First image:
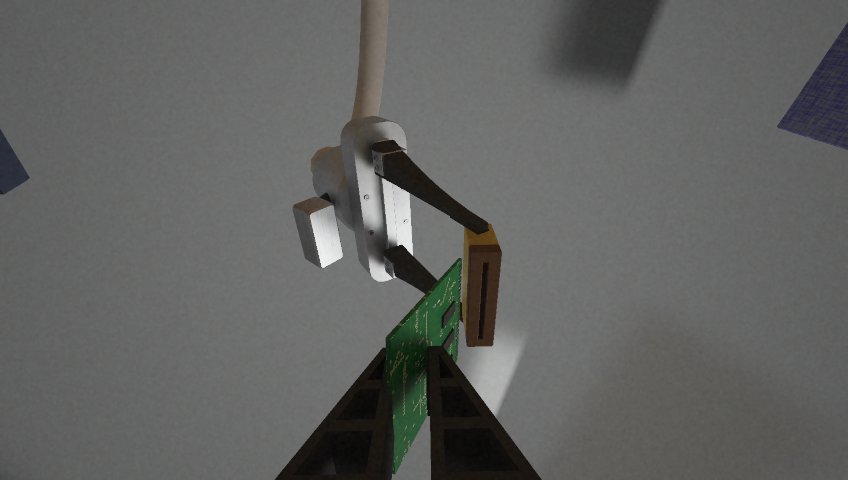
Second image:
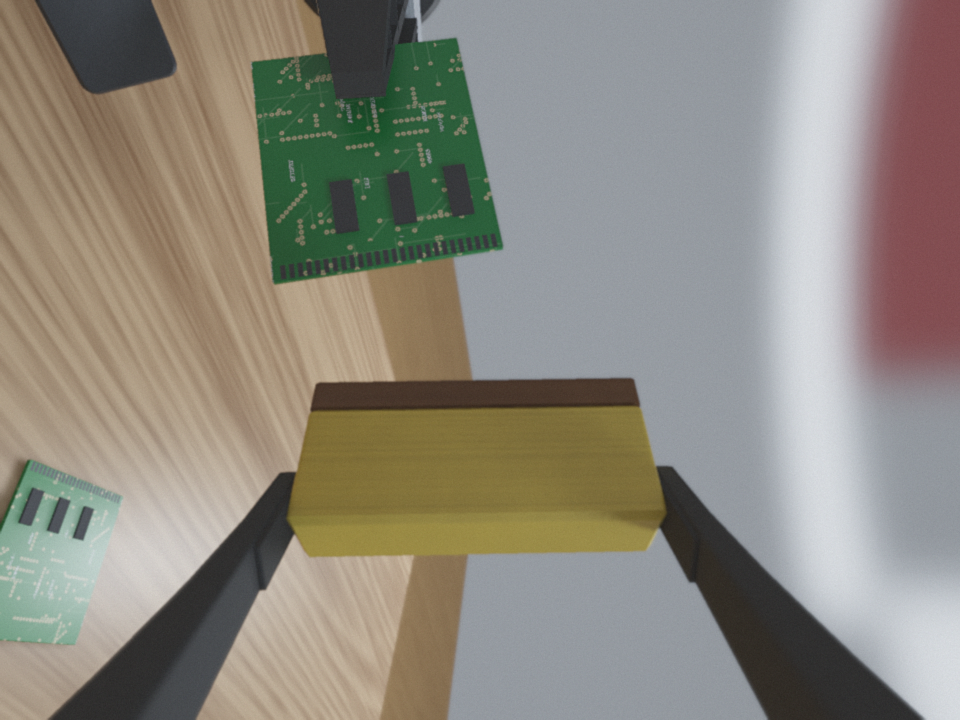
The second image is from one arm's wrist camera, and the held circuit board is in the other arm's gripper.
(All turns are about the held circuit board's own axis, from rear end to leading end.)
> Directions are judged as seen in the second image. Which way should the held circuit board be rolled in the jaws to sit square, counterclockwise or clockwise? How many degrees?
Clockwise, 2.4 deg
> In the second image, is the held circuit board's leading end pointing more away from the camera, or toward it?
Toward
